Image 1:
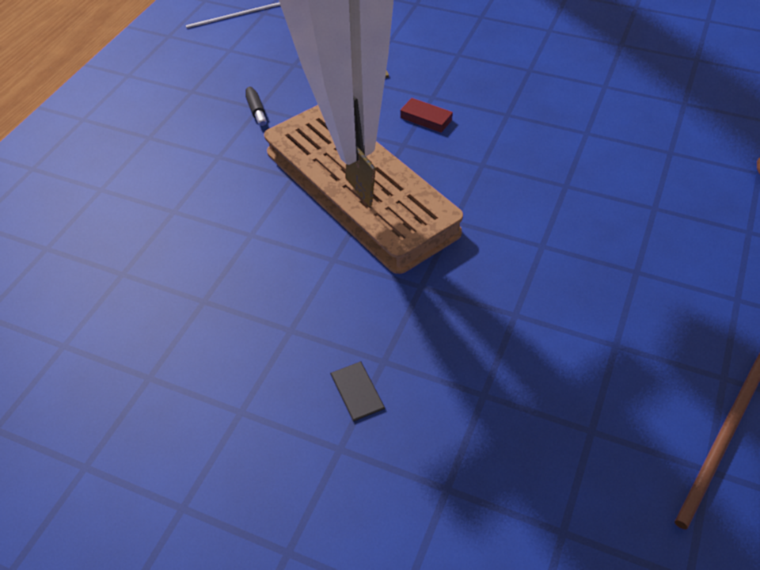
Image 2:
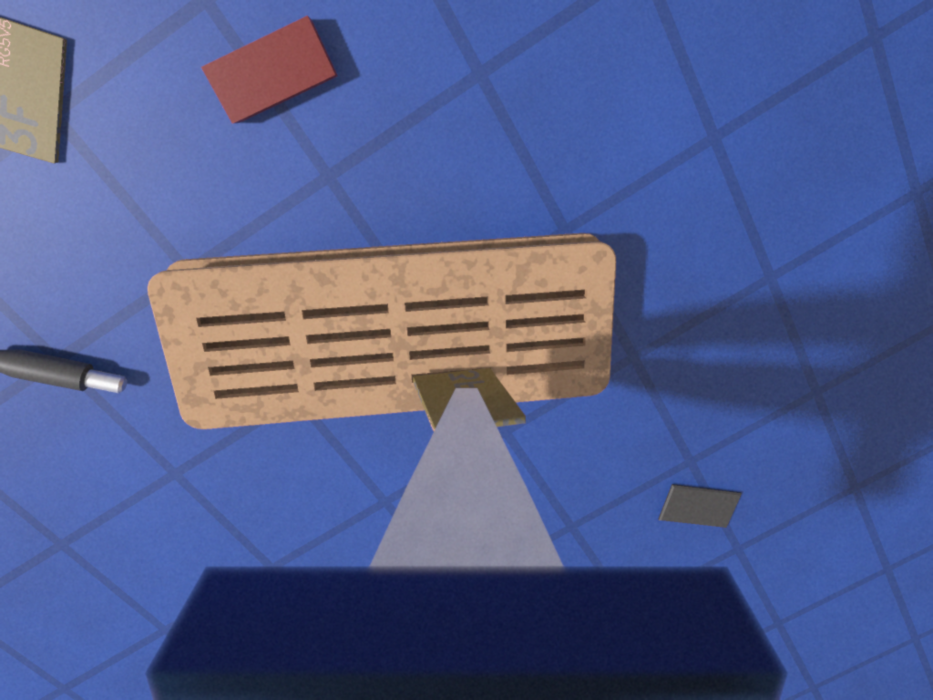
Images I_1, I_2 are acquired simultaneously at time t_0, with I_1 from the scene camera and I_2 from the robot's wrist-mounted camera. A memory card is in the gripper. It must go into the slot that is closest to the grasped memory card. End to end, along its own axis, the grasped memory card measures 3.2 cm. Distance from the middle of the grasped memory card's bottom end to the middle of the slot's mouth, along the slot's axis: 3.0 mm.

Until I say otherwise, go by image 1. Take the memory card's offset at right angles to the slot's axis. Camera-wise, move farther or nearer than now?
Nearer
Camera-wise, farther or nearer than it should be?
Farther
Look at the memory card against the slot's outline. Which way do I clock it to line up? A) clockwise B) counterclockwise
B
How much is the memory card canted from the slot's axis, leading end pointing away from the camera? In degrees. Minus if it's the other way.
7.9
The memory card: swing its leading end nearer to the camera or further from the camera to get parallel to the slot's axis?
nearer
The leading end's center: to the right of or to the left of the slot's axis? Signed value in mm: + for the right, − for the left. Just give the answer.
1
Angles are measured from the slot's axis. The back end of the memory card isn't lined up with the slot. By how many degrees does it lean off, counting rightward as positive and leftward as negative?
+5.1°
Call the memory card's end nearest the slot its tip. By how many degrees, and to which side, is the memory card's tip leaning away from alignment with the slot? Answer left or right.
5.1 degrees, left
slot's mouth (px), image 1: [356, 196]
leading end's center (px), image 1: [358, 191]
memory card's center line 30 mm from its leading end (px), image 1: [361, 156]
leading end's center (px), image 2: [452, 374]
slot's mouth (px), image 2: [451, 375]
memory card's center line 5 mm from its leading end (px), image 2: [456, 381]
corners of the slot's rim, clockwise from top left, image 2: [411, 374], [491, 367], [491, 376], [411, 382]
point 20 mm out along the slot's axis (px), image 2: [456, 405]
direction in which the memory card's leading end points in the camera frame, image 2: [-0.26, -0.36, 0.90]
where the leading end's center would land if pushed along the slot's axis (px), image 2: [451, 370]
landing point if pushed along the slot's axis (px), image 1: [358, 195]
